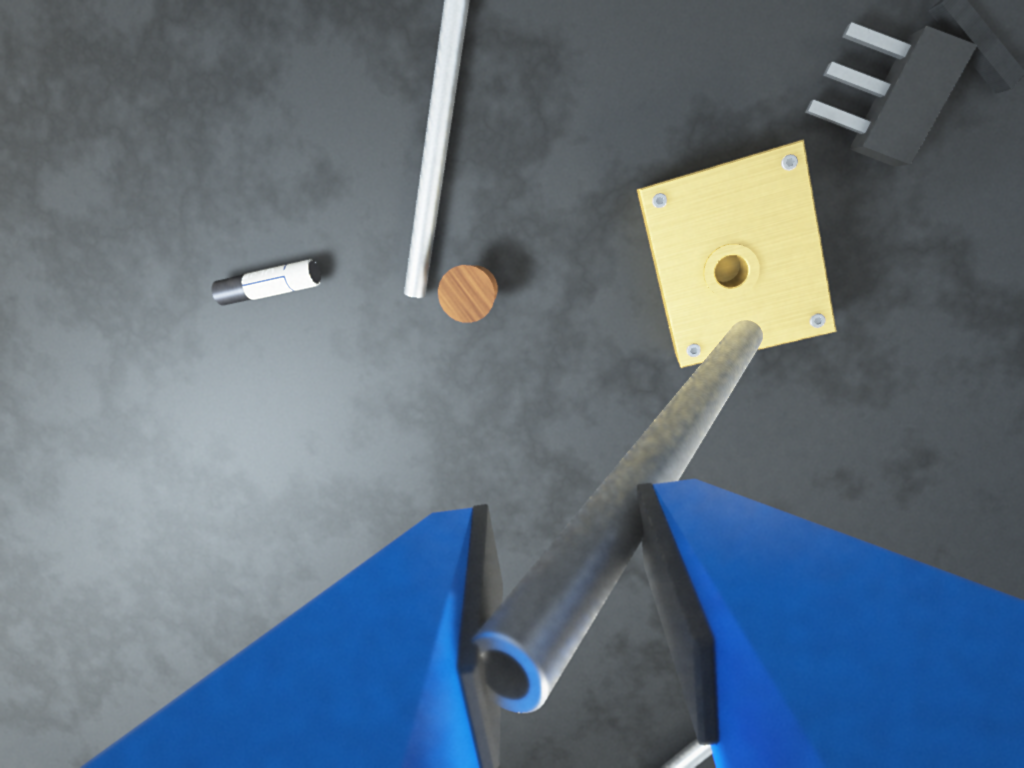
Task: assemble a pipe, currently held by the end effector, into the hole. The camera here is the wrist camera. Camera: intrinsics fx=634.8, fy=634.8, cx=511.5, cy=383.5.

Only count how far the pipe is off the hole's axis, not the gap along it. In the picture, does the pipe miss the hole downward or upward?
It misses downward in the picture.
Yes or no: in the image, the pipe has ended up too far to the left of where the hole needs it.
Yes
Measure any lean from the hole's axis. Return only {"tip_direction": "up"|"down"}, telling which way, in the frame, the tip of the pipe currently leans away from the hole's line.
{"tip_direction": "up"}
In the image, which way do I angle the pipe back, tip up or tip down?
Tip down
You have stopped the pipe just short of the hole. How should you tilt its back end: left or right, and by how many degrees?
Right, 20°
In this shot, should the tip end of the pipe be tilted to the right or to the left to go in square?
It should be tilted to the left.
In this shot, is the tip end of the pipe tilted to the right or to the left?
It's tilted to the right.
